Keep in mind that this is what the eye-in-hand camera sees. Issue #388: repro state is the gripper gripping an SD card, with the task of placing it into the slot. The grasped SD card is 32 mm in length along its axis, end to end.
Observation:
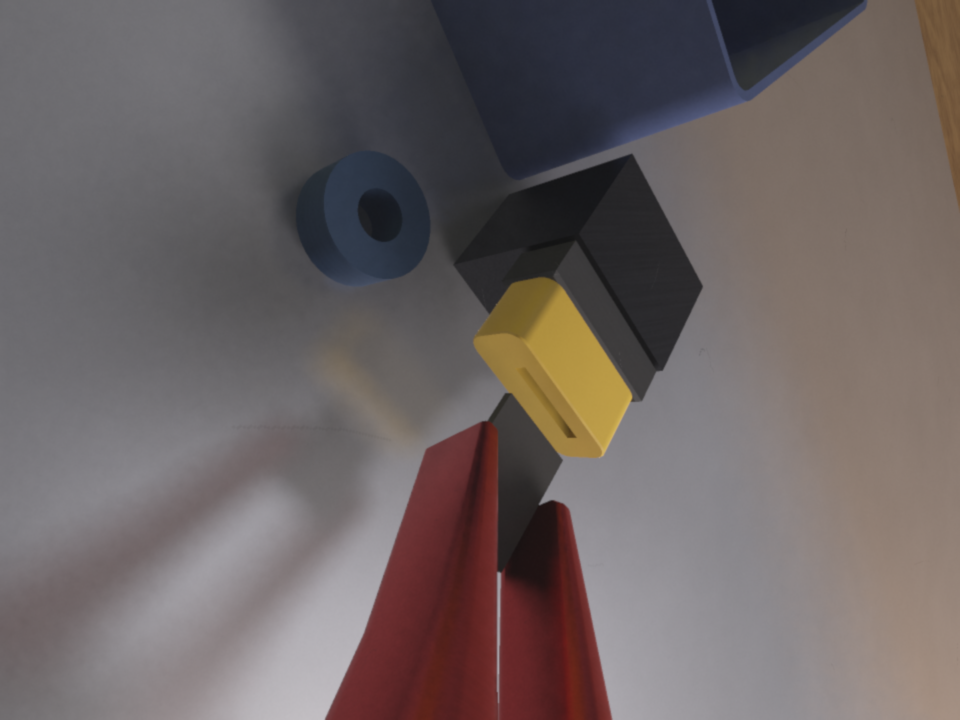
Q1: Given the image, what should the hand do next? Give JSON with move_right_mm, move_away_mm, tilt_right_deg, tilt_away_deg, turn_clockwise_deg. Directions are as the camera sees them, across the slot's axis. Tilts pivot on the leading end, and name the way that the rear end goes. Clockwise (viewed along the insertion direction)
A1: {"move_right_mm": -0.3, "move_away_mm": -0.2, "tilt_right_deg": 0, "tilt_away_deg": 0, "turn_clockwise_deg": 0}

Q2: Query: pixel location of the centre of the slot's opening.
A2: x=547, y=404

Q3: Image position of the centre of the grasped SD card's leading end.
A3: x=535, y=427

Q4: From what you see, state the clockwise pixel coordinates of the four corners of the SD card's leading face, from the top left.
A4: x=505, y=392, x=511, y=392, x=563, y=459, x=556, y=459

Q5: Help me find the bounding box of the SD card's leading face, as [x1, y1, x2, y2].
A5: [505, 392, 563, 459]

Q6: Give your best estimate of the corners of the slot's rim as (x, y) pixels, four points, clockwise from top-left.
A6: x=515, y=368, x=525, y=367, x=577, y=438, x=567, y=437

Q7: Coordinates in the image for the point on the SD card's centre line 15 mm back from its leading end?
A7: x=505, y=477

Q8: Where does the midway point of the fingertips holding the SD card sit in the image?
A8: x=499, y=478

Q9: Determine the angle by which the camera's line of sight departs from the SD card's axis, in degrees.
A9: 61.4 deg

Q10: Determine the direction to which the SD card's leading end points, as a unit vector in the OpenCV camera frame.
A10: [0.49, -0.70, 0.52]

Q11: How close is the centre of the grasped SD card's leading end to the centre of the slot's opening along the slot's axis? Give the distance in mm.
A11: 7.0 mm

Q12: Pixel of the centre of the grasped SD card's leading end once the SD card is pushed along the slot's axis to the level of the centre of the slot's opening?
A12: x=547, y=405

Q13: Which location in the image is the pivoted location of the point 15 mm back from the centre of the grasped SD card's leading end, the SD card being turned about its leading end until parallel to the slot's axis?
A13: x=506, y=477

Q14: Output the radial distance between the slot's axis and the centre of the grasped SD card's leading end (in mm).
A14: 0.4 mm
